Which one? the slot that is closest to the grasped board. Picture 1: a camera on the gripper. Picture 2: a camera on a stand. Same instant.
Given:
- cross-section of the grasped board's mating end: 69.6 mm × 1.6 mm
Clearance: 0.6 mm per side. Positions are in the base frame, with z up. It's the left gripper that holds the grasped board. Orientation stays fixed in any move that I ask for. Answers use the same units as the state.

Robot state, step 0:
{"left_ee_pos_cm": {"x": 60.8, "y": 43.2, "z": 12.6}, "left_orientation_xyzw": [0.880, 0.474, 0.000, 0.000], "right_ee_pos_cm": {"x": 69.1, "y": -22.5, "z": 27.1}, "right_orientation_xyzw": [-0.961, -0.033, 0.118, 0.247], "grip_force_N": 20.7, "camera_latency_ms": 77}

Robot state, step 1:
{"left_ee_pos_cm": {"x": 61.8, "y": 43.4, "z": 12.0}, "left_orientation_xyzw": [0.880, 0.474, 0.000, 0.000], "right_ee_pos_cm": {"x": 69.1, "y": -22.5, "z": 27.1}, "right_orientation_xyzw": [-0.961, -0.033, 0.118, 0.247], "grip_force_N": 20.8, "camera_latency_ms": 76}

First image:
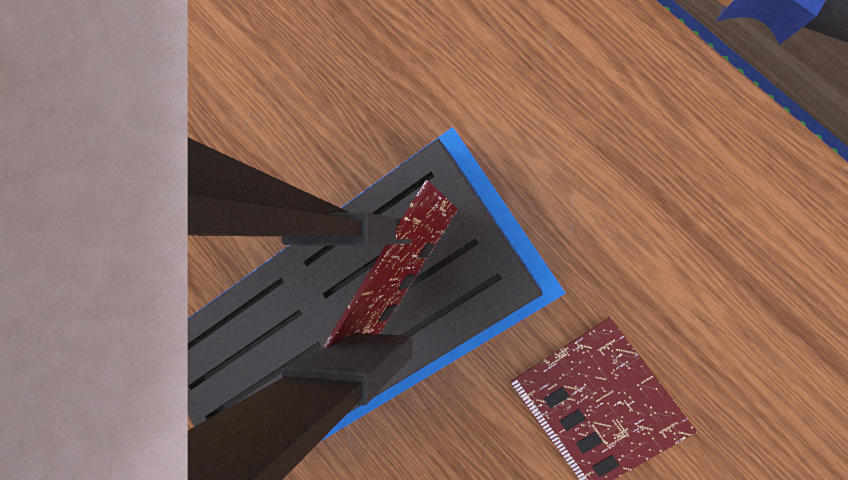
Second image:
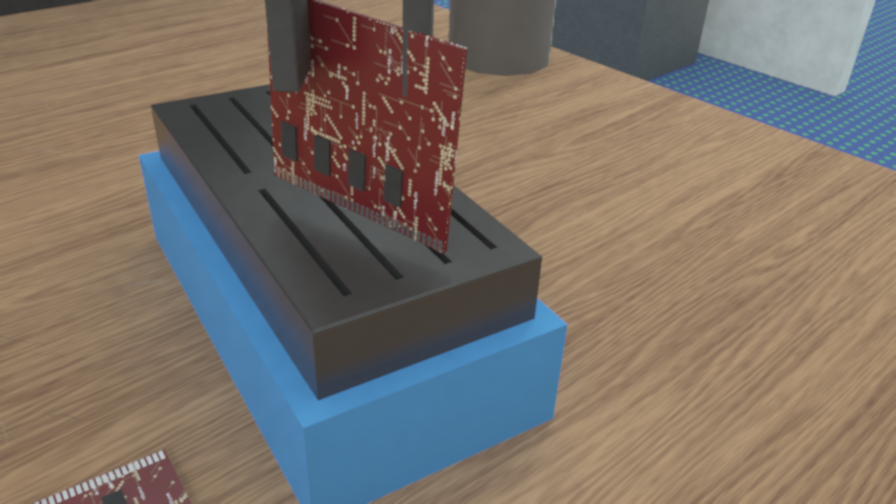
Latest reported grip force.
20.8 N
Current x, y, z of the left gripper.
{"x": 61.8, "y": 43.4, "z": 12.0}
